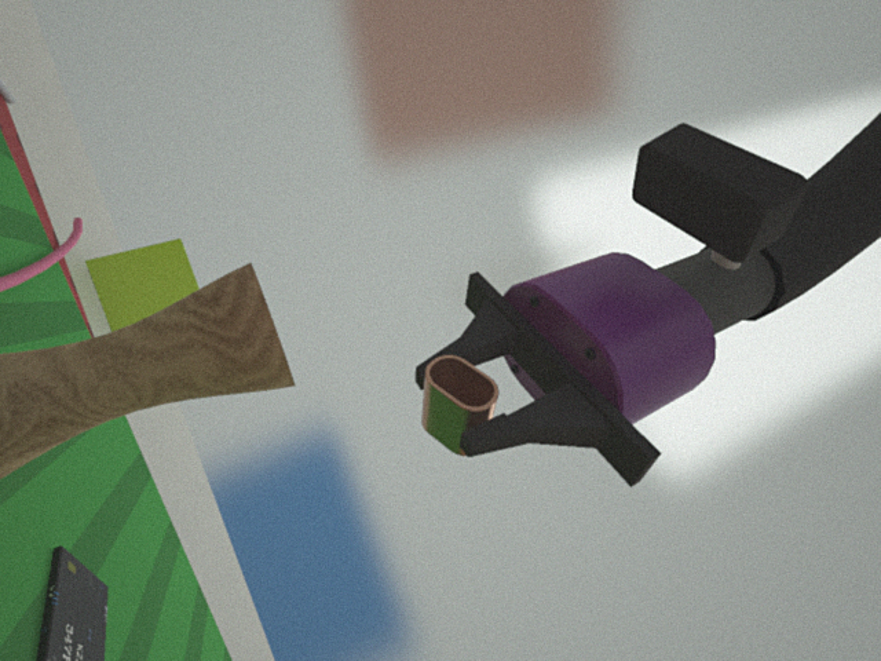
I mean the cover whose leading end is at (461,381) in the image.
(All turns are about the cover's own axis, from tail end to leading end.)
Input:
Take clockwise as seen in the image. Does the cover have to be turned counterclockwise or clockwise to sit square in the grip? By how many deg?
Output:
clockwise, 18.6°

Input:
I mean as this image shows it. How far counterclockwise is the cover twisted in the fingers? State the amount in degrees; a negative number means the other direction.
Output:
18.6

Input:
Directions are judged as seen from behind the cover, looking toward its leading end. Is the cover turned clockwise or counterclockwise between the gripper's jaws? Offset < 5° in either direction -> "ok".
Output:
clockwise

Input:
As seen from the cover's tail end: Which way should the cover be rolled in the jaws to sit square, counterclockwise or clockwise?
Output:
counterclockwise
